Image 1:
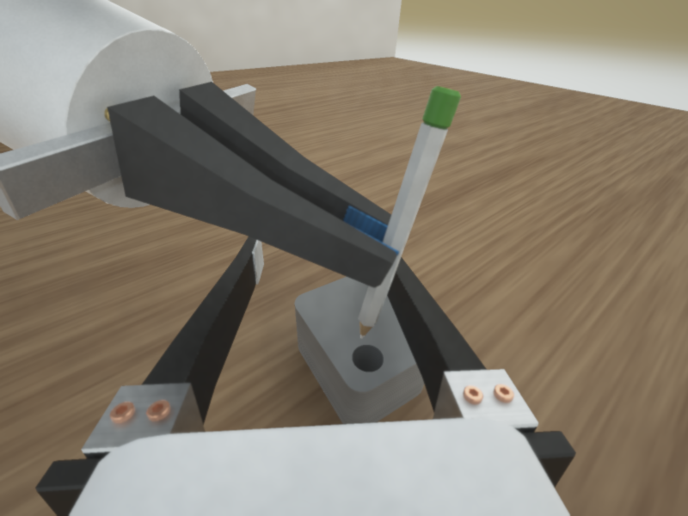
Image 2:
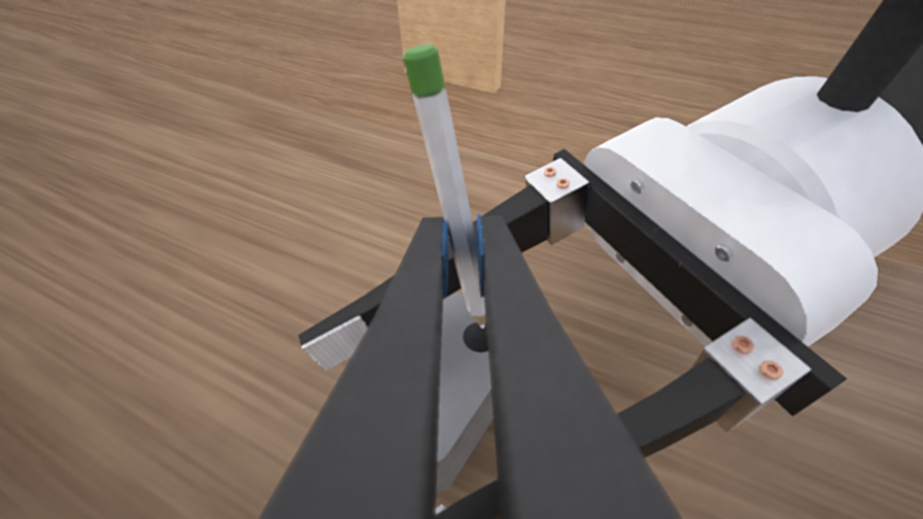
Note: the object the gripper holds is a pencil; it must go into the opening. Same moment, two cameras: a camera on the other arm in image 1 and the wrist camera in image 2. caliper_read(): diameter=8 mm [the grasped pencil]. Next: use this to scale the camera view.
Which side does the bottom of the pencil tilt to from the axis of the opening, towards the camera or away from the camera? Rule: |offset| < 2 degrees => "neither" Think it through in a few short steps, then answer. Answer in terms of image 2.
Bottom at (482, 327)
50 mm back along its center line: (457, 216)
If it were straight, that would be at (486, 227)
The difference has a component of 13.4 px away from the camera
At about 2.44 px/mm, that's 13.4 / 2.44 = 5.5 mm
Its top leans asin(5.5 / 50) = 6° that way, so its bottom points towards the camera
Answer: Towards
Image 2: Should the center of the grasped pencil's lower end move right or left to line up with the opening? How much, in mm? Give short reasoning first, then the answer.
Bottom at (482, 327), opening at (480, 336)
Gap along the axis ≈ 12.4 mm
Pushed straight in, it lands at (482, 345)
Its miss has a component of 1.8 px right
Scale that way ≈ 2.58 px/mm
Offset = 1.8 / 2.58 = 0.7 mm
Answer: 0.7 mm left
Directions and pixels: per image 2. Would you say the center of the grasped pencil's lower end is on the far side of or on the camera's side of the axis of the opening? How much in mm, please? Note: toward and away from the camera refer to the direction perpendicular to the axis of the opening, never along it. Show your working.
Image 2: bottom at (482, 327), opening at (480, 336)
Image 1: bottom at (361, 338), opening at (367, 357)
Let g be the gap along the axis, d the offset away from image 2's camera, and s the offset to the right in image 2
s ≈ 0.7 mm
In image 2 it looks 3.3 mm out along the axis: 0.52 g + 0.85 d = 3.3
In image 1 it looks 7.4 mm out along the axis: 0.57 g - 0.24 d - 0.78 s = 7.4
Solving: g = 12.4 mm, d = -3.7 mm
Answer: 3.7 mm to the camera's side
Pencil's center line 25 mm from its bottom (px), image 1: (377, 292)
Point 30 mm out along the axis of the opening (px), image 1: (374, 311)
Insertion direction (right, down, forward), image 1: [-0.04, 0.78, 0.62]
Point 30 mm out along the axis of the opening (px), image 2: (482, 289)
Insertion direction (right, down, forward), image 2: [0.02, 0.67, 0.74]
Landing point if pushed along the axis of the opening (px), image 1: (359, 355)
